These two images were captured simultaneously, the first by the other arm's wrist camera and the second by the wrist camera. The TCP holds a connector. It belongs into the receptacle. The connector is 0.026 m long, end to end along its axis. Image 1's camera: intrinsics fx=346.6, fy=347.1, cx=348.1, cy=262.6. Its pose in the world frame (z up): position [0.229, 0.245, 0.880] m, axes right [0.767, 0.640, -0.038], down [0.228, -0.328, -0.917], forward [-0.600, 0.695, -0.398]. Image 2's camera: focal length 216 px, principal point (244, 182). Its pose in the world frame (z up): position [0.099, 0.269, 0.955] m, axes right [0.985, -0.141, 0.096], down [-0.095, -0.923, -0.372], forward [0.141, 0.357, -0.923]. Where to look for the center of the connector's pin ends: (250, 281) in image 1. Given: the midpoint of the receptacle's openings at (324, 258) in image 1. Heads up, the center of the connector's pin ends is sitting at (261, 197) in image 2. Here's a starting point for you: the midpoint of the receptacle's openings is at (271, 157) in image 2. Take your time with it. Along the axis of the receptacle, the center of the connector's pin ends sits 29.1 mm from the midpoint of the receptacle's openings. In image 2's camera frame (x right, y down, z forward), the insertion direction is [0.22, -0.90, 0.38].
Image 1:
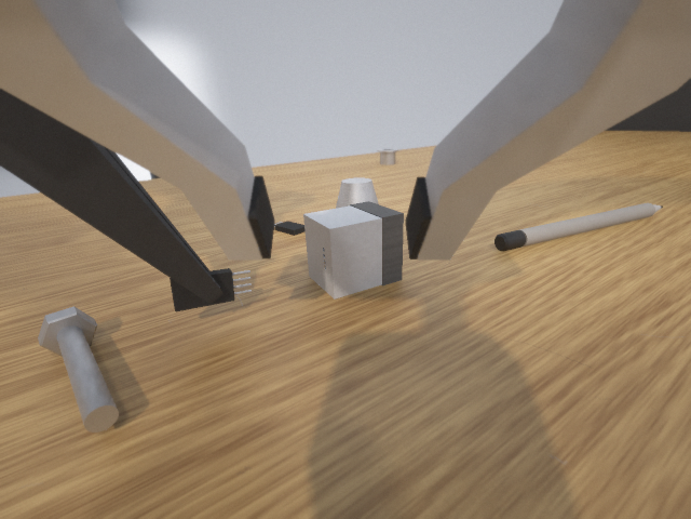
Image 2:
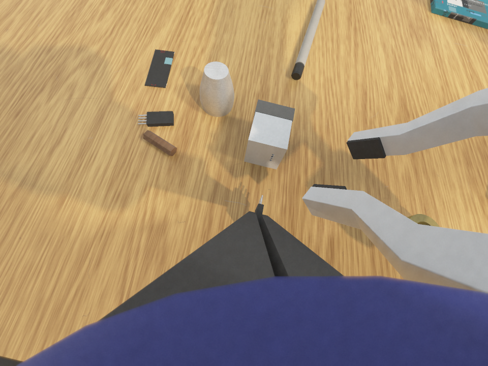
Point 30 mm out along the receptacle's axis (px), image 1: (248, 277)
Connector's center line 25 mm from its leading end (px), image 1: (174, 294)
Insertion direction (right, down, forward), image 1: [0.87, -0.23, 0.44]
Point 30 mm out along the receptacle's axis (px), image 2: (263, 198)
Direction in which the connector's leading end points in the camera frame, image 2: [0.21, -0.86, 0.46]
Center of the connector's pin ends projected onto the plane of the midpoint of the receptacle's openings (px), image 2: (269, 158)
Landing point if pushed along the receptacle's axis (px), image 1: (323, 263)
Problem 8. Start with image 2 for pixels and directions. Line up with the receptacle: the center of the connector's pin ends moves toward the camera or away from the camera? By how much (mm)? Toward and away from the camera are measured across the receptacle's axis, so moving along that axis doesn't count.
Toward, 2.2 mm
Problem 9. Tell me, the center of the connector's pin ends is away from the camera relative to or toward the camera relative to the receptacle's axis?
Away
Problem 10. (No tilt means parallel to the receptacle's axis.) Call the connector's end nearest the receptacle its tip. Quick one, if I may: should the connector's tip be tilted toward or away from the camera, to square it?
Toward
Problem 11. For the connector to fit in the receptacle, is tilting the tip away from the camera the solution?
No
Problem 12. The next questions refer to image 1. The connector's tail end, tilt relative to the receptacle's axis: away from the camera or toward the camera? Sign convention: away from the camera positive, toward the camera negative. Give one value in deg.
-2
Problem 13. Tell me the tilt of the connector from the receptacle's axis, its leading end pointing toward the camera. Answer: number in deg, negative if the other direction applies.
-2
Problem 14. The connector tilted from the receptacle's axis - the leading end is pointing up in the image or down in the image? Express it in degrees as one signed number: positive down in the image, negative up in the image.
4
